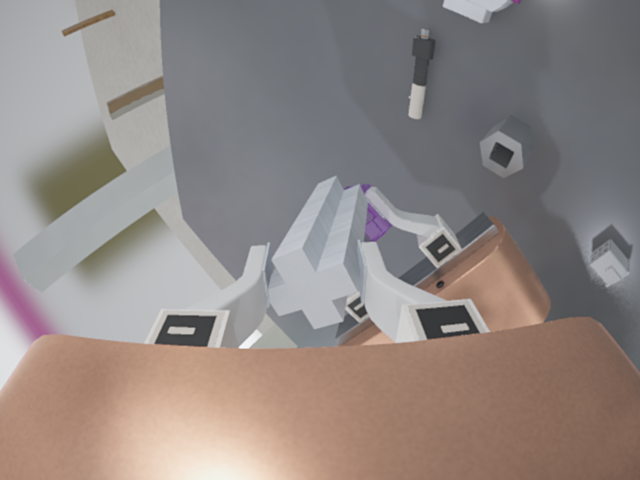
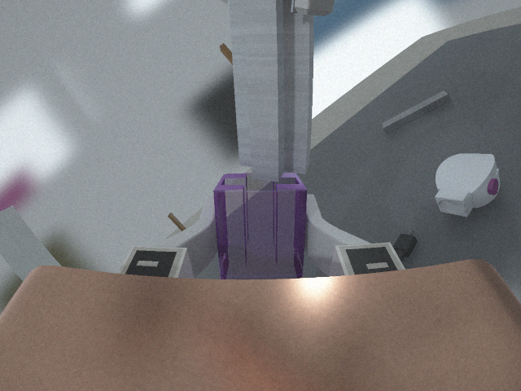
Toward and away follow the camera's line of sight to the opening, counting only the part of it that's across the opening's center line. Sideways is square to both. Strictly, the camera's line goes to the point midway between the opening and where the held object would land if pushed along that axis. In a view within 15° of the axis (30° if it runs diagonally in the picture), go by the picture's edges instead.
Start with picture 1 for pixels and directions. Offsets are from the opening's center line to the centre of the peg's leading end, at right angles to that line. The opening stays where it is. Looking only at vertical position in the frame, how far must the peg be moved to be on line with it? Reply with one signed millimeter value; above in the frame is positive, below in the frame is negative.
-12.3 mm

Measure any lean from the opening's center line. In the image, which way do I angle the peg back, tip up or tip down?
Tip down

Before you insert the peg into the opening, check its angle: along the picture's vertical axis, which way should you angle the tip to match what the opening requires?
Down

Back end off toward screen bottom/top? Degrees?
Toward screen bottom, 17.0°

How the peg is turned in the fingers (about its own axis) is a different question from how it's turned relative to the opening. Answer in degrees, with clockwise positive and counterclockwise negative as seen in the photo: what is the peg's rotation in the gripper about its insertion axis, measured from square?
-25.7°

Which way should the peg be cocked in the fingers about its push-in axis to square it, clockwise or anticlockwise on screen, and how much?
clockwise, 25.7°

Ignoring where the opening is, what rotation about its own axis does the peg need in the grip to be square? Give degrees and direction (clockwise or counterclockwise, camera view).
25.7° clockwise

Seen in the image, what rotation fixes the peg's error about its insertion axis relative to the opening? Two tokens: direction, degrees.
anticlockwise 19.2

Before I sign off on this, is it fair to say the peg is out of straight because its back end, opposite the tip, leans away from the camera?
No
